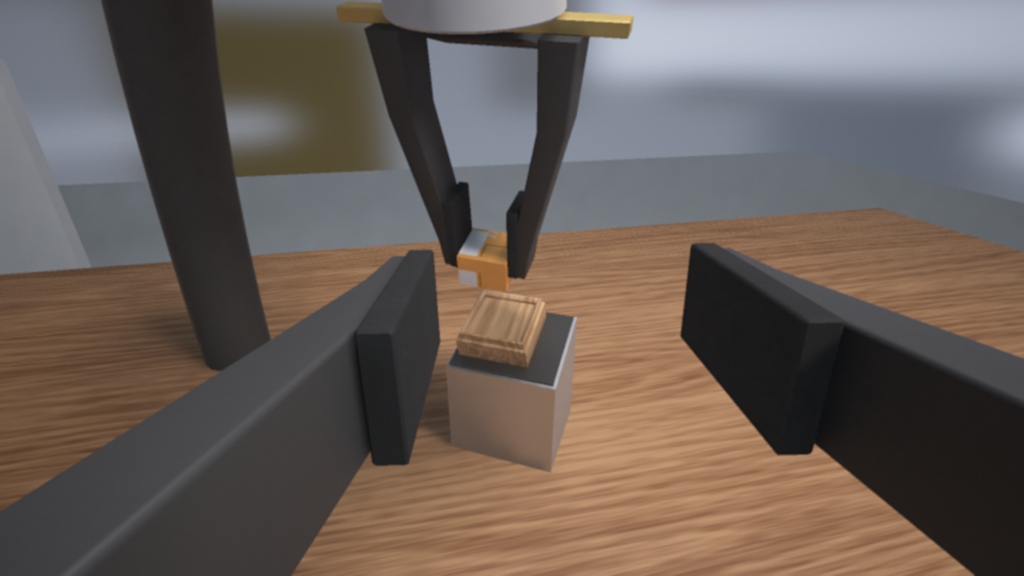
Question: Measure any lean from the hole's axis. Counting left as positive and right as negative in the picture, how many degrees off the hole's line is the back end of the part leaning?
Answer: -3°
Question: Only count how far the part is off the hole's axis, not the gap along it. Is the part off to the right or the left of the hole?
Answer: It's off to the left.
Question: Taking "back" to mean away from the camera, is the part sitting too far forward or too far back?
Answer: too far back
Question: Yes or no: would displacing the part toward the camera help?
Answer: Yes
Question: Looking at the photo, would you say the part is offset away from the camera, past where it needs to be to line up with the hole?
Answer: Yes
